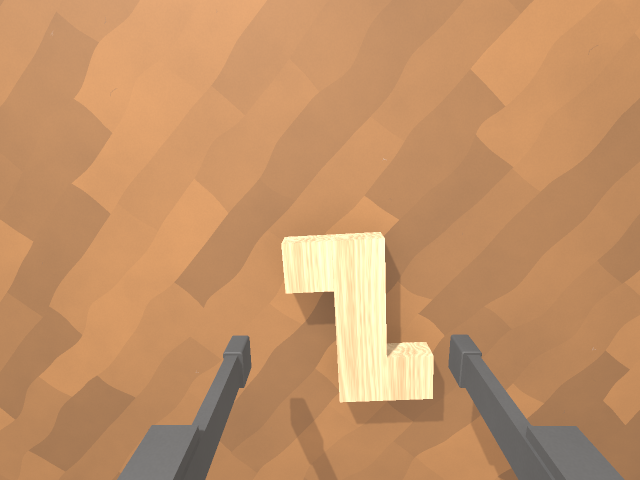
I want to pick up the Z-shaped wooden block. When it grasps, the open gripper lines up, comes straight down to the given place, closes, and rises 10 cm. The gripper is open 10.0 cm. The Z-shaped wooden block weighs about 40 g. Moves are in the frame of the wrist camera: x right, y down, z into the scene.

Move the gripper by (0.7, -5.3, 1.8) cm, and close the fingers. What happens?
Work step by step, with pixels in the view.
Open fingertips: (269, 246) and (450, 245)
Their height above the table: 0.5 cm
Way in: clear.
The fingers overlap it by 1.0 cm from their tips.
Width at the pads: 5.4 cm
Once gripped, the pads press on it head-on.
Weight: about 40 g
Center of mass: (359, 318), 4.6 cm horizontally from the middle of where it's gripped
The pads can hold that.
Answer: It's held firmly, and lifts cleanly.

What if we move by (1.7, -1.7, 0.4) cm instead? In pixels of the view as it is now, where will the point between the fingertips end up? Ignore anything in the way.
(381, 316)

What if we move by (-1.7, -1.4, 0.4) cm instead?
(314, 322)

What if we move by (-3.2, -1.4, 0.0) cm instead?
(286, 324)

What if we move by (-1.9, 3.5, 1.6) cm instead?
(311, 406)

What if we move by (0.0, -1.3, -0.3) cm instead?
(349, 328)

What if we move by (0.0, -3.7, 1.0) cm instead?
(347, 275)

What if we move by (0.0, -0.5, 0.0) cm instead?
(349, 341)
